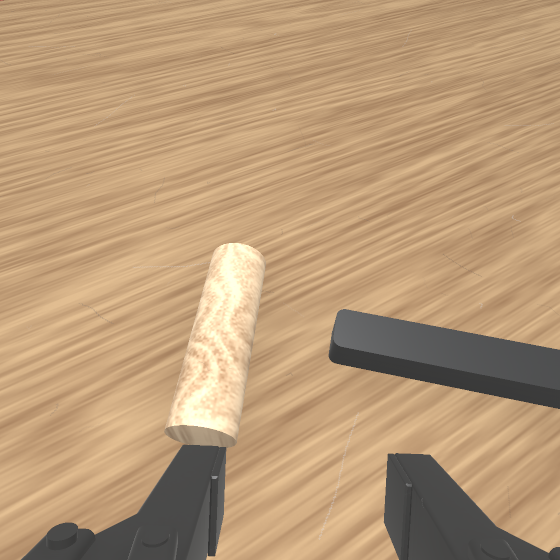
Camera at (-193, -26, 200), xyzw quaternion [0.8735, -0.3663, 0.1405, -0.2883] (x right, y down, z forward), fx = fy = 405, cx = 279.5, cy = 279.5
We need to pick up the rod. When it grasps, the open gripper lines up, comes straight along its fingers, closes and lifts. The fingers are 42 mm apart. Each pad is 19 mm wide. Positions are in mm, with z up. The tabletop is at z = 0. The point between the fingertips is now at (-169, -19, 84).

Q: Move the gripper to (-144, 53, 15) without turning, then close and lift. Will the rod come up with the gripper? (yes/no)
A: yes

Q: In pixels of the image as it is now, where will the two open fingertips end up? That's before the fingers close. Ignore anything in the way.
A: (177, 358) and (261, 362)

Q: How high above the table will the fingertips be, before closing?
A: 15 mm
